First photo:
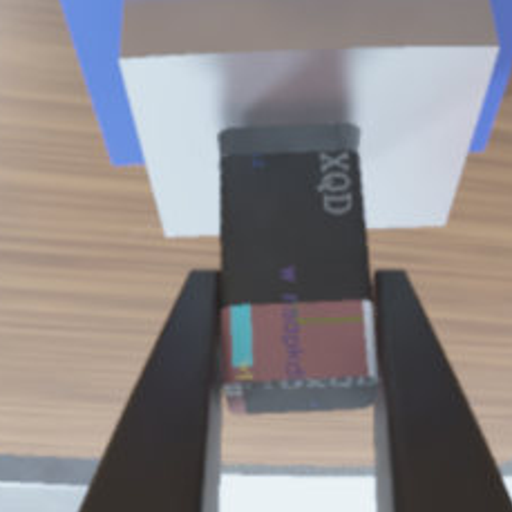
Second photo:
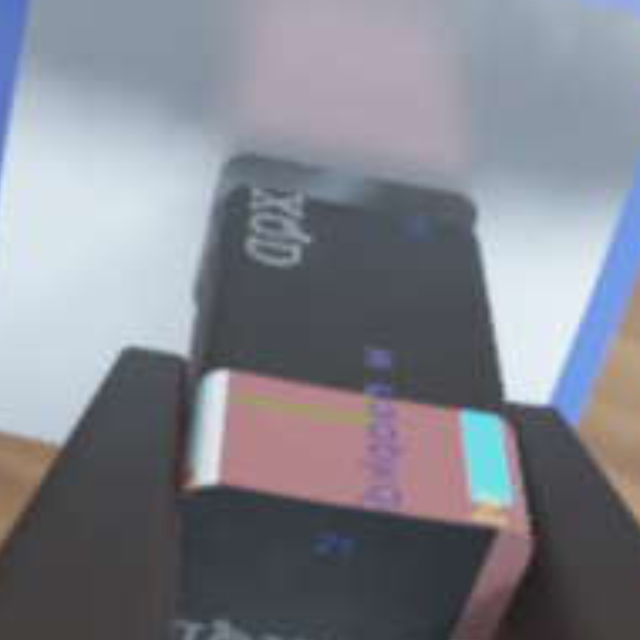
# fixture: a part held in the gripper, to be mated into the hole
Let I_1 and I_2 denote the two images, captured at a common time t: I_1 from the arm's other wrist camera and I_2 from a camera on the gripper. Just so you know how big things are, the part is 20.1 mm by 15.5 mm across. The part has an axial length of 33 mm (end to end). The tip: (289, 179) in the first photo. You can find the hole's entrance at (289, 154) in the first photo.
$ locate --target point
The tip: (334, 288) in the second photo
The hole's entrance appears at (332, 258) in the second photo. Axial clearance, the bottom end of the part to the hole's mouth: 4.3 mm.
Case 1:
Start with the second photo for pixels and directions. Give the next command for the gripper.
It's lined up and straight, so push it straight in.

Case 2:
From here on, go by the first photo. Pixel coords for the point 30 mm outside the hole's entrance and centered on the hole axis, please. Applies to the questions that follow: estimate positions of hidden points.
(298, 345)

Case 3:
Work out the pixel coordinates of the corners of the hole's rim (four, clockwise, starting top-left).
(215, 128), (362, 122), (355, 178), (222, 184)

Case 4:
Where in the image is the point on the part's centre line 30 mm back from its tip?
(299, 375)

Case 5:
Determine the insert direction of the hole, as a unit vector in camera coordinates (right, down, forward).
[-0.05, -0.93, 0.38]

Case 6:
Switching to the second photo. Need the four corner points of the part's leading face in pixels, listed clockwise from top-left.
(226, 179), (487, 229), (433, 385), (188, 340)

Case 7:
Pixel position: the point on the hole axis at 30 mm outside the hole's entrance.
(333, 516)

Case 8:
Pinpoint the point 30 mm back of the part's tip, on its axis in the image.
(335, 563)

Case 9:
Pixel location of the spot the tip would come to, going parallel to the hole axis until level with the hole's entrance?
(334, 258)

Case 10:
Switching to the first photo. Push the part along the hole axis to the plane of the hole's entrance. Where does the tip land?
(288, 154)
